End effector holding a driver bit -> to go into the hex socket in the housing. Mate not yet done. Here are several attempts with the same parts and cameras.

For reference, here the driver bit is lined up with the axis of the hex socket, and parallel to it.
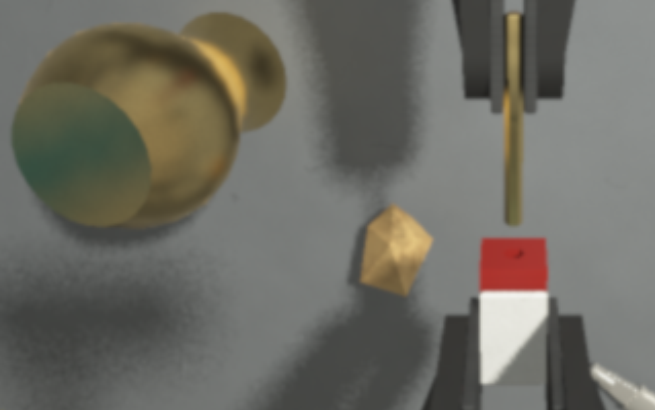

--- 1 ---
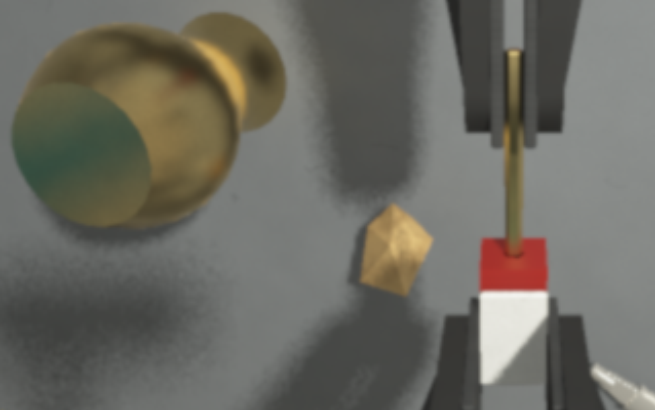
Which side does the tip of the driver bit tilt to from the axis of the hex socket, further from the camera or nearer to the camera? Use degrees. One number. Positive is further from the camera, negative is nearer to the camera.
0.2
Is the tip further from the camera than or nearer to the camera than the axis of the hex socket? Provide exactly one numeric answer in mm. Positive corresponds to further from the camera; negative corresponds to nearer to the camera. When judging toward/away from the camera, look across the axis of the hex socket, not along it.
0.0
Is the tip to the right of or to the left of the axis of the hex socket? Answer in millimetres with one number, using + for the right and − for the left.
0.0
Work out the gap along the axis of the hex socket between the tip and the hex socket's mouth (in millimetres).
0.2

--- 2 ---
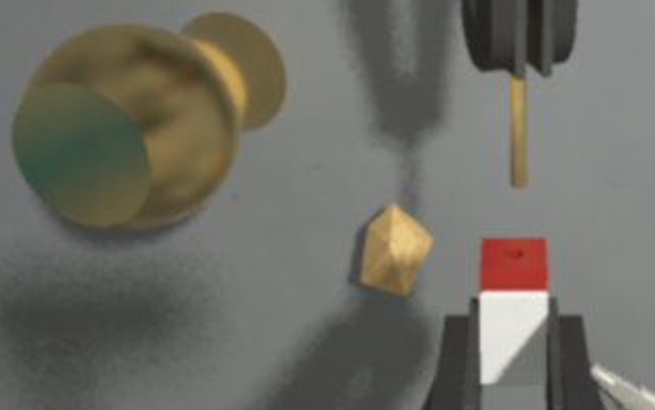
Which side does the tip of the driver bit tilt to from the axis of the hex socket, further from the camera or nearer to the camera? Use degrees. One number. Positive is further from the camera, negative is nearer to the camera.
-8.5
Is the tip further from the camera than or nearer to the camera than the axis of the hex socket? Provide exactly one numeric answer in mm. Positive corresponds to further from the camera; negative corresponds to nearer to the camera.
19.7
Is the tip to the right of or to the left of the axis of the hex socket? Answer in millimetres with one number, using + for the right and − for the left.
1.1
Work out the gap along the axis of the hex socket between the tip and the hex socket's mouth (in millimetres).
5.3

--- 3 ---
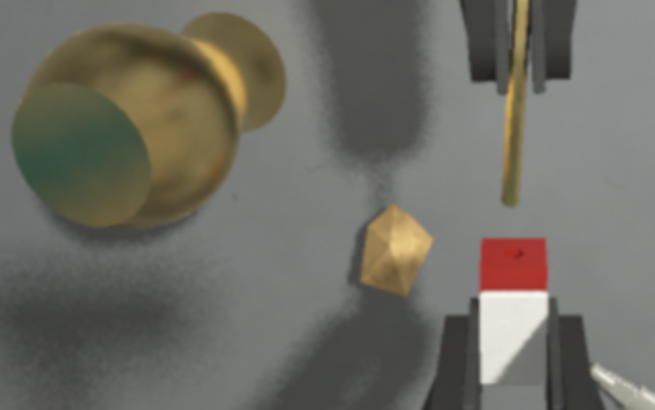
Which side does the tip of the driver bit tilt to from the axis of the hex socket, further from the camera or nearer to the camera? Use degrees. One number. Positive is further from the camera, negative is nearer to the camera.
0.1
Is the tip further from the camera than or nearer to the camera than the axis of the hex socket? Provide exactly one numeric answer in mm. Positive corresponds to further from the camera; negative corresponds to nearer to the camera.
4.0
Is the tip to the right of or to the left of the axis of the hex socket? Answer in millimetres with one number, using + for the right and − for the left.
-0.7
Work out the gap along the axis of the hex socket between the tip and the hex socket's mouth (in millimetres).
8.9

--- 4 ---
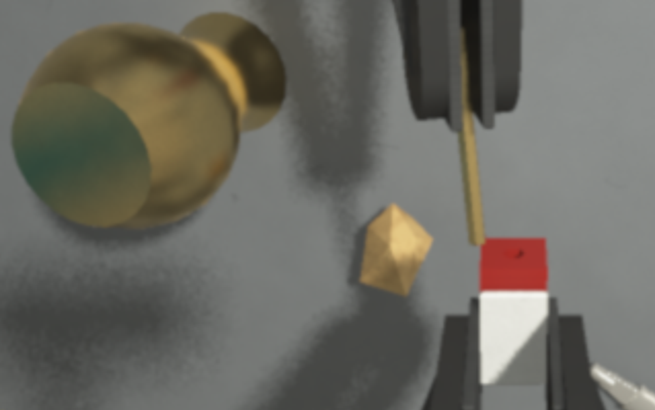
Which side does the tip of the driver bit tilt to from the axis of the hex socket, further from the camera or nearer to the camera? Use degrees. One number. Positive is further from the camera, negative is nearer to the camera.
-7.7
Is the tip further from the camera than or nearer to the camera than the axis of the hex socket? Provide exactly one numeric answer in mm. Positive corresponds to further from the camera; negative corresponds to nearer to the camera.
-2.1
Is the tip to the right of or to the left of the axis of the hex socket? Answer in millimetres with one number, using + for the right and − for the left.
-7.1
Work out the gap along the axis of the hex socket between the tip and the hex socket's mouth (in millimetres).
3.5

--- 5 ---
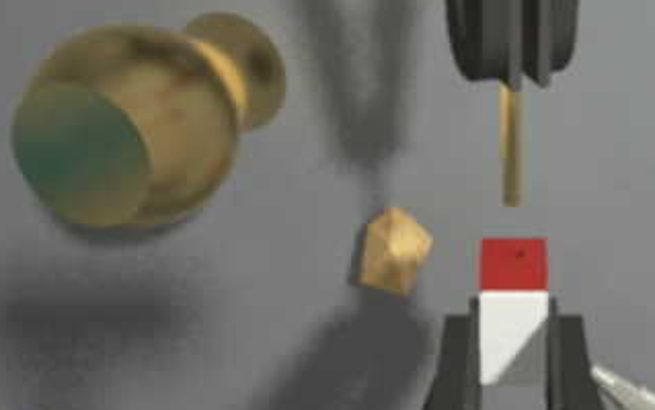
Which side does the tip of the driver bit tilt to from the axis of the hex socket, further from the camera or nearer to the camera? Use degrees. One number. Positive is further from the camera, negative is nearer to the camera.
0.0
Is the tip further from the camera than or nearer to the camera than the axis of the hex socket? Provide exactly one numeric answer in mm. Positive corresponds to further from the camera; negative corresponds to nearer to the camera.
0.0
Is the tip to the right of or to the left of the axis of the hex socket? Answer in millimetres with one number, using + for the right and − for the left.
-0.3
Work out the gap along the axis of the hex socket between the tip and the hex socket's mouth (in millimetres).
11.0

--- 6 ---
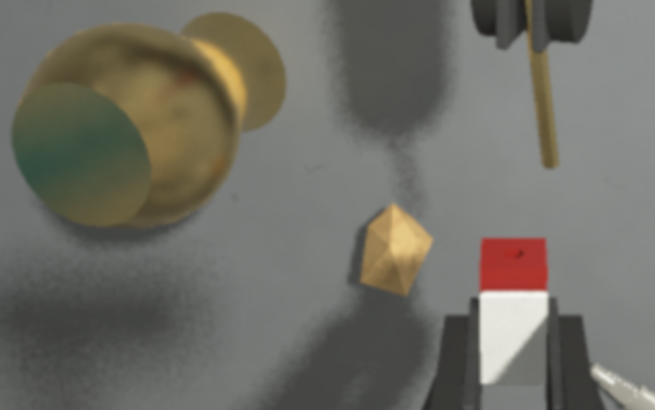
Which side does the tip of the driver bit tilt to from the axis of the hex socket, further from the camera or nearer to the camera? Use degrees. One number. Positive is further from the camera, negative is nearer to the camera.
-0.2
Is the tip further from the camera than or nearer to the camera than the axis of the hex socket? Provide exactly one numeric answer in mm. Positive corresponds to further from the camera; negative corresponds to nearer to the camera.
7.6
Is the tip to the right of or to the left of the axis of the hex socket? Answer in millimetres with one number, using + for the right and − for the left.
7.2
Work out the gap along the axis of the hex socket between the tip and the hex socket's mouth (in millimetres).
15.6
